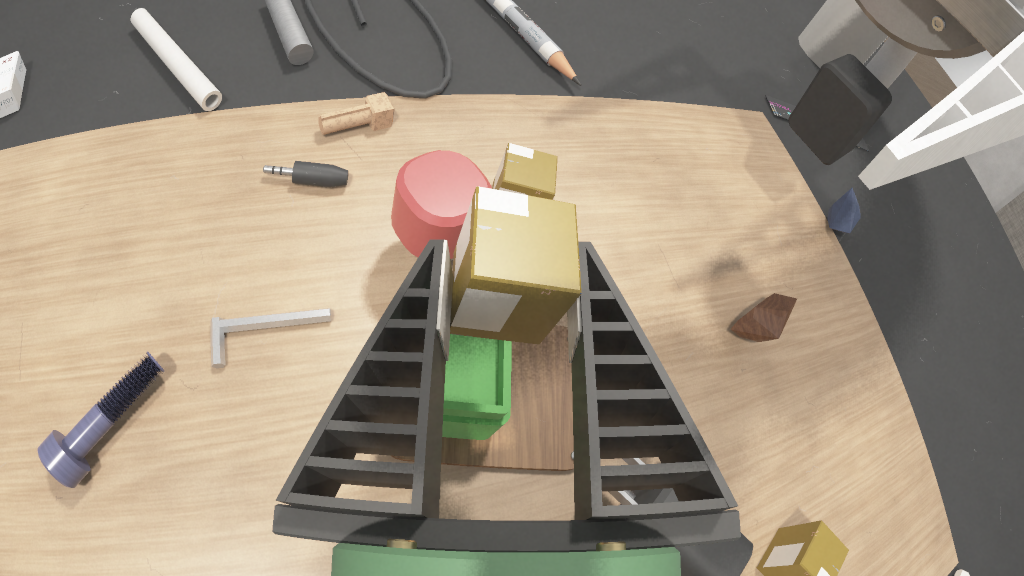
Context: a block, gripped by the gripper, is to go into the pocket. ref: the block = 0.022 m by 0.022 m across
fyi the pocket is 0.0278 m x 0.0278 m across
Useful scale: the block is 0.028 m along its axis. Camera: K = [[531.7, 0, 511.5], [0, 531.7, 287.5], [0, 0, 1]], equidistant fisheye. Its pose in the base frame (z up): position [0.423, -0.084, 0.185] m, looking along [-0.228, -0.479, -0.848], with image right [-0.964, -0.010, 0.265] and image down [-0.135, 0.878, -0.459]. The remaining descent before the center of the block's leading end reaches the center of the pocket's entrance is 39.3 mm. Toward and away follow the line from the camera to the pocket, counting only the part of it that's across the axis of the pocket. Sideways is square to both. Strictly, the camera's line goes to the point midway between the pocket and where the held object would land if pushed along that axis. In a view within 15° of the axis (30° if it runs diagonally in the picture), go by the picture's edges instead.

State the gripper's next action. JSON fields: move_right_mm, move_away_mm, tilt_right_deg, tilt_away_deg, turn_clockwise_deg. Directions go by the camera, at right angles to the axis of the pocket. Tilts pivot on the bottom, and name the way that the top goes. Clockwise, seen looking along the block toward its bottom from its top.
{"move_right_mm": -0.8, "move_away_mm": -1.8, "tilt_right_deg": 0, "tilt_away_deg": 0, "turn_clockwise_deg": 0}

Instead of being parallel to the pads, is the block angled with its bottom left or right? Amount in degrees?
Left, 15 deg

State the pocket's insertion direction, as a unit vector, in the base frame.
[0.00, 0.00, -1.00]

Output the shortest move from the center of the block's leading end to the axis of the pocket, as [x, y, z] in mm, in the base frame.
[1.5, 1.3, 0.0]

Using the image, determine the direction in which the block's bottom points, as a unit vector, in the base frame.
[0.00, 0.00, -1.00]

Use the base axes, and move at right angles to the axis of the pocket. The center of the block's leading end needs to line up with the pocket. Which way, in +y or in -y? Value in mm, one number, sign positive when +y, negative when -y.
1.3

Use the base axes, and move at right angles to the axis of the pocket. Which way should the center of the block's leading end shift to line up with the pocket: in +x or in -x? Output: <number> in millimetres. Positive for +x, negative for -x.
1.5

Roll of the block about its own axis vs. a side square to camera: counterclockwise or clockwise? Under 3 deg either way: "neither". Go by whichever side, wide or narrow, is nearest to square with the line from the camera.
Counterclockwise
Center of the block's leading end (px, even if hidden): [495, 298]
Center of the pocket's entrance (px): [459, 358]
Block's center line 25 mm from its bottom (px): [524, 244]
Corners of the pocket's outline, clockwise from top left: [418, 311], [504, 322], [502, 405], [411, 396]
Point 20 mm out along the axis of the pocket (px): [472, 333]
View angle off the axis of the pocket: 23 deg
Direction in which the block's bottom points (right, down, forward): [-0.26, 0.46, 0.85]
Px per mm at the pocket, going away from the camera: 3.0
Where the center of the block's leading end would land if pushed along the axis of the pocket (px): [464, 354]
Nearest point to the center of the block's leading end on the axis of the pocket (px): [488, 302]
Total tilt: 0 deg
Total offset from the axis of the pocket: 2.0 mm
